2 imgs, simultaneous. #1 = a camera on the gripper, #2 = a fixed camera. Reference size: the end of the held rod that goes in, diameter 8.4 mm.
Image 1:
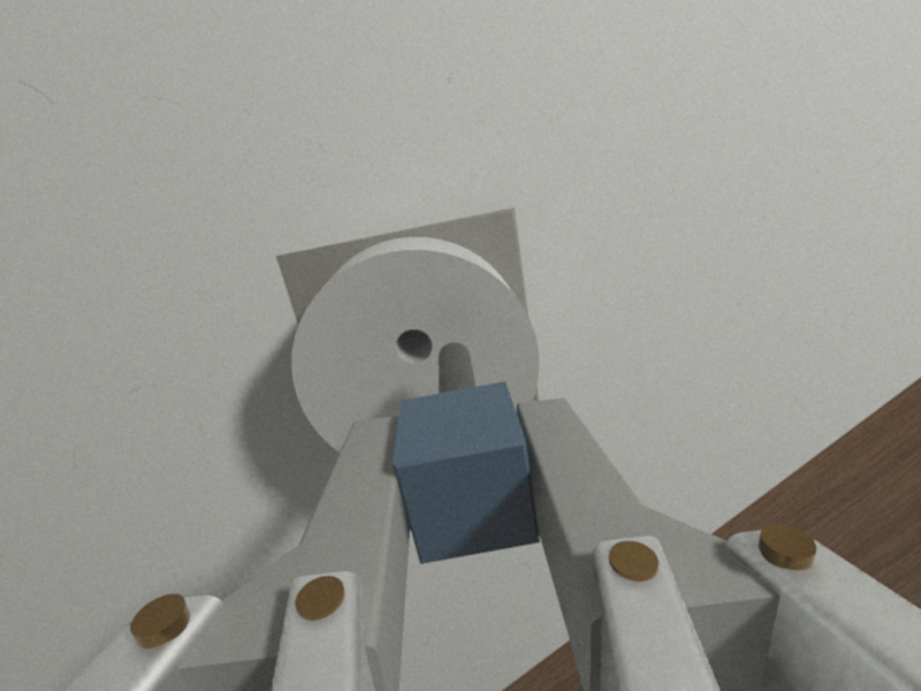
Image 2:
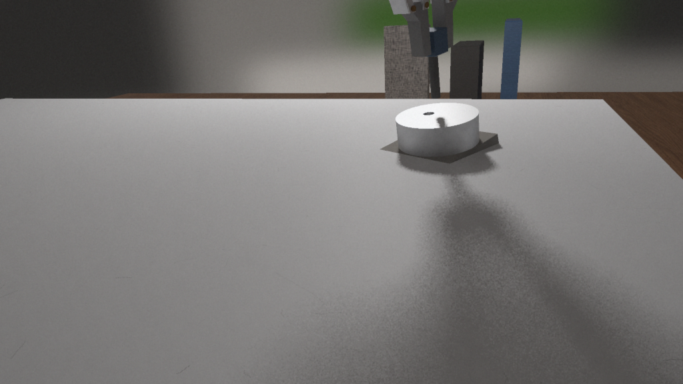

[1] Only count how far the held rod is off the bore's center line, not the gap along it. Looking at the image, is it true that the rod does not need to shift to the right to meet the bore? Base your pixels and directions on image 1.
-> Yes
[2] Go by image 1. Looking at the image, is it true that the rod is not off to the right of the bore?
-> No
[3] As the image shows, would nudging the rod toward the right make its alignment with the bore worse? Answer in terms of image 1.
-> Yes
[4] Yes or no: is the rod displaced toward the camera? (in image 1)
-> Yes
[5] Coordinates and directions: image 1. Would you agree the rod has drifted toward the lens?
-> Yes
